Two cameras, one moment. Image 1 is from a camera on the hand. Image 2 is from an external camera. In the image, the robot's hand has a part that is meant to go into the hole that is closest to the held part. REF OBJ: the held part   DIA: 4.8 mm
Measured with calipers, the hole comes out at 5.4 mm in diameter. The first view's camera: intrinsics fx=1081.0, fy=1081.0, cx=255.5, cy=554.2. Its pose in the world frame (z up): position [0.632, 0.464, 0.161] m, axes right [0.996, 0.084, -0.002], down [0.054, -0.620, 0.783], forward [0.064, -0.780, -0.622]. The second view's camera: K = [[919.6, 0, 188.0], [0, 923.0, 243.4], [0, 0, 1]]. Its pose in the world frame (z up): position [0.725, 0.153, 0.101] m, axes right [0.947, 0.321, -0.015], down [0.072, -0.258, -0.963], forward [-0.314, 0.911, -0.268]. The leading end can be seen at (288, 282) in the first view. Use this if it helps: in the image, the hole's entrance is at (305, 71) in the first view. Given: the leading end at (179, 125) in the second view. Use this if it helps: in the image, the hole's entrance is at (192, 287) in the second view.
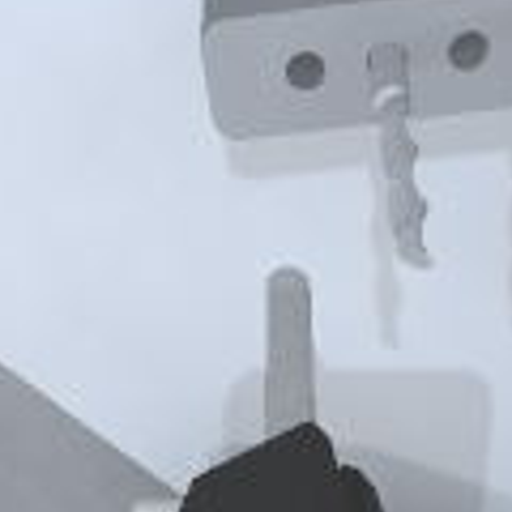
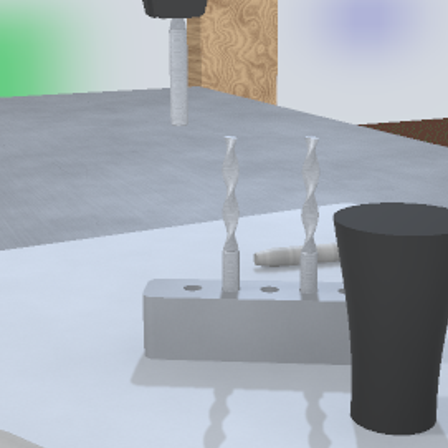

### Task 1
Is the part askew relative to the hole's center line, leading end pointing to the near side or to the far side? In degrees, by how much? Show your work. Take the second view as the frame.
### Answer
If it were straight, the part would be seen about 82° from end-on
It's seen about 83° from end-on
Its rear end leans 83 - 82 = 1° to the far side, so its leading end points to the near side
Answer: 1° to the near side
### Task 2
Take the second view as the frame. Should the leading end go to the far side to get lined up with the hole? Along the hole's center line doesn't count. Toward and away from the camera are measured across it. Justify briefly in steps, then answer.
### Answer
The second view: leading end at (179, 125), hole at (192, 287)
The first view: leading end at (288, 282), hole at (305, 71)
Let g be the gap along the axis, d the offset away from the second view's camera, and s the offset to the right in the second view
s ≈ -2.9 mm
In the second view it looks 44.4 mm out along the axis: 0.95 g + 0.31 d = 44.4
In the first view it looks 20.9 mm out along the axis: 0.46 g - 0.87 d - 0.14 s = 20.9
Solving: g = 46.4 mm, d = 1.0 mm
Answer: No
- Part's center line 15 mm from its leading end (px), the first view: (289, 374)
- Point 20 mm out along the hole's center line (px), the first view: (309, 152)
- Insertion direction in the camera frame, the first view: [0.00, -0.78, 0.62]
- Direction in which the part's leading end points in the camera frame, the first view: [0.01, -0.77, 0.64]
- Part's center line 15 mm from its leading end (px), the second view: (178, 69)
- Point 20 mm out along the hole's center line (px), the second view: (191, 219)
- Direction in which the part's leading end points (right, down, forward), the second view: [0.01, 0.97, 0.25]
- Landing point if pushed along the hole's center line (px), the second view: (182, 286)
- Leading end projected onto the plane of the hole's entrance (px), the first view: (282, 68)
